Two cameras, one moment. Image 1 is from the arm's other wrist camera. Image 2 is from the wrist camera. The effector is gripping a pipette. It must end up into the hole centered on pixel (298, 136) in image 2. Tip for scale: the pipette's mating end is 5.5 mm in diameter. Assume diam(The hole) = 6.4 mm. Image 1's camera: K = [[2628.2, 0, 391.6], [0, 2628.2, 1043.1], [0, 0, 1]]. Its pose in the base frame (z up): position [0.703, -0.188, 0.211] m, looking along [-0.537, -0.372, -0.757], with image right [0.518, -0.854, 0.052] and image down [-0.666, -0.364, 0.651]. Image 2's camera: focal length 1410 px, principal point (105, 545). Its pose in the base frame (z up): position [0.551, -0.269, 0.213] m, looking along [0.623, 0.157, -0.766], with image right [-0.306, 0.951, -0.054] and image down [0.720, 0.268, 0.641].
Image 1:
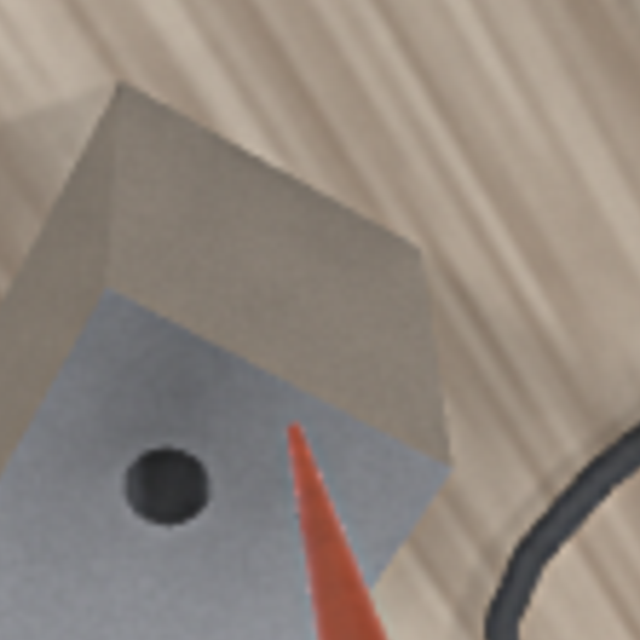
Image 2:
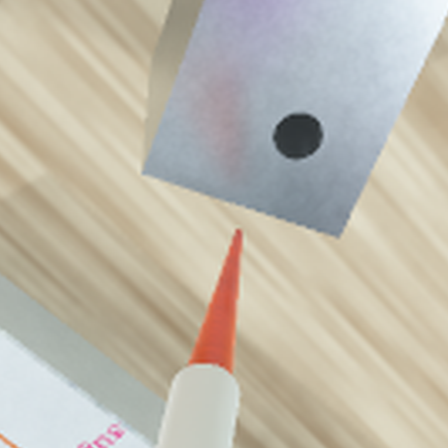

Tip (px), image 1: (294, 431)
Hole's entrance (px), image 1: (167, 487)
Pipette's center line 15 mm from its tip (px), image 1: (325, 545)
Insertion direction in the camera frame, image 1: [-0.05, -0.65, 0.76]
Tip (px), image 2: (238, 232)
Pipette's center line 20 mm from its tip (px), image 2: (222, 310)
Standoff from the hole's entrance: 7.4 mm
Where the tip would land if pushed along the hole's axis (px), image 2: (237, 206)
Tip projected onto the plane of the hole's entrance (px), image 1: (291, 381)
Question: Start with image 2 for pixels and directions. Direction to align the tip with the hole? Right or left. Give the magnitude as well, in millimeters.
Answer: 8.5 mm right
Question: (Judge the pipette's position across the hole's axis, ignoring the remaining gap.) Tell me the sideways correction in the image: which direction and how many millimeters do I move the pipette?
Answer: Right, 8.5 mm
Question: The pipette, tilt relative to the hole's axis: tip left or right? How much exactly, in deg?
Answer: 6 deg right
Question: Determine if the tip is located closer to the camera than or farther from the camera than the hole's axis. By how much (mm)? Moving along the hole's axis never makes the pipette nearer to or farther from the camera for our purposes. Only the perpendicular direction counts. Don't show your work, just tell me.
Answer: 8.9 mm farther
